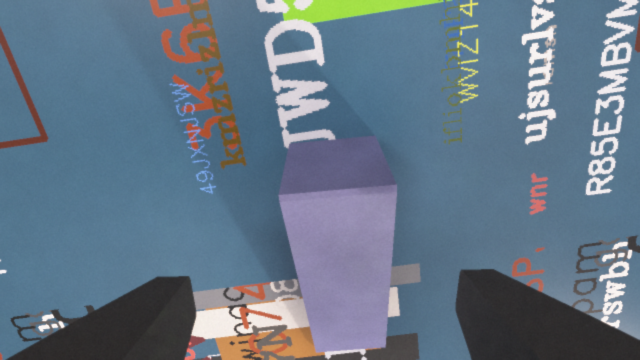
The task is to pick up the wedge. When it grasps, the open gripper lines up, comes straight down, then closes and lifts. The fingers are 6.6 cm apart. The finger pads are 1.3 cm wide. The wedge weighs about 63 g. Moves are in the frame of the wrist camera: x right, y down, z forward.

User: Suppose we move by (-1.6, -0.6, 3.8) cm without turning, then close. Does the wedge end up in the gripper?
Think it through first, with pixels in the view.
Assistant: Open fingertips: (181, 246) and (373, 241)
Their height above the table: 1.9 cm
Way in: a finger hits the wedge at (379, 251).
Answer: No.
